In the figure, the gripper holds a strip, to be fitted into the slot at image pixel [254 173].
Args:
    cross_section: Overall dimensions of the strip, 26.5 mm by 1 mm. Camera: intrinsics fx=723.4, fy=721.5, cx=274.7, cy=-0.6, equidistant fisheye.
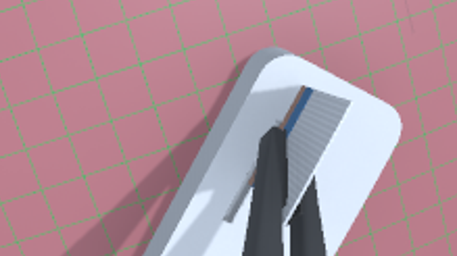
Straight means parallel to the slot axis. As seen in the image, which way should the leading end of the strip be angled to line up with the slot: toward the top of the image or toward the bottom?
top
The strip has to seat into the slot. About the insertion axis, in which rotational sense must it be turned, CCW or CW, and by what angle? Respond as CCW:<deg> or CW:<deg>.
CCW:2
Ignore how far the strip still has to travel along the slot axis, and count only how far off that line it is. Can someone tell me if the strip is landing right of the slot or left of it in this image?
It's landing right of it.
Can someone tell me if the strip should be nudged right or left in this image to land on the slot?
It should be nudged left.
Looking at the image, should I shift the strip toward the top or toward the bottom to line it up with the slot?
Shift it toward the bottom of the image.
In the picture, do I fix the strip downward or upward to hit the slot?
Fix it downward in the picture.
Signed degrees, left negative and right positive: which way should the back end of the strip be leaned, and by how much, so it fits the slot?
+3°
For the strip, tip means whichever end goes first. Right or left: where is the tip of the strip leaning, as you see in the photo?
right
